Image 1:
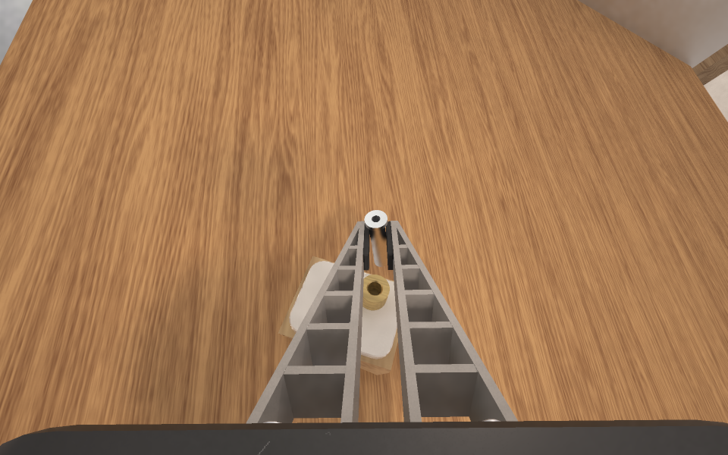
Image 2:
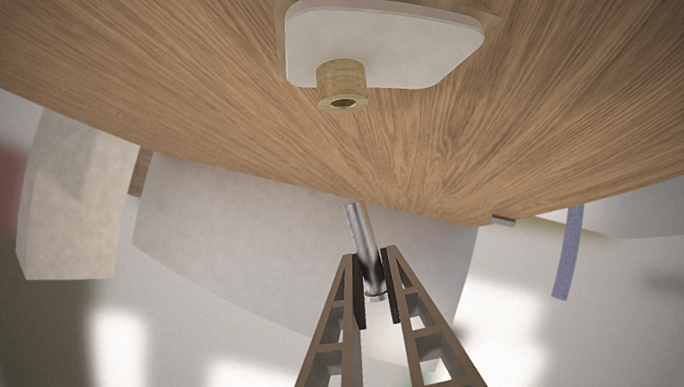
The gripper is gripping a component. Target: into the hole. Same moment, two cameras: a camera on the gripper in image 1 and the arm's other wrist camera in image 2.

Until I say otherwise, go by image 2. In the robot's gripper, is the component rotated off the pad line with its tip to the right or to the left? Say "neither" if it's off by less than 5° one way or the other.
neither

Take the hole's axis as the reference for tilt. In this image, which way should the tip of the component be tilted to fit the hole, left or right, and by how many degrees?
Right, 11.3 degrees

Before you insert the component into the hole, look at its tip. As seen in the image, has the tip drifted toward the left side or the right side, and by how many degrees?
The left side, 11.3 degrees

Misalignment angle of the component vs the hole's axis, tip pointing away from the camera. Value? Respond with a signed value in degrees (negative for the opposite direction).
-3.1

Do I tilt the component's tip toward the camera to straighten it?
No.
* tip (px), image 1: [381, 260]
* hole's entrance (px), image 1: [374, 288]
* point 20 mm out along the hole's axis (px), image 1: [379, 271]
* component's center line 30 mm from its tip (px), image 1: [376, 220]
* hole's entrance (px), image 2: [343, 104]
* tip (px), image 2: [353, 202]
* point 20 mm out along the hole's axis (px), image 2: [348, 165]
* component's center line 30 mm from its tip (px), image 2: [378, 292]
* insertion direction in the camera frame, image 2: [-0.08, -1.00, 0.05]
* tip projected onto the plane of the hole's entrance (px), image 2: [344, 104]
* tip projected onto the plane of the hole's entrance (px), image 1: [374, 288]
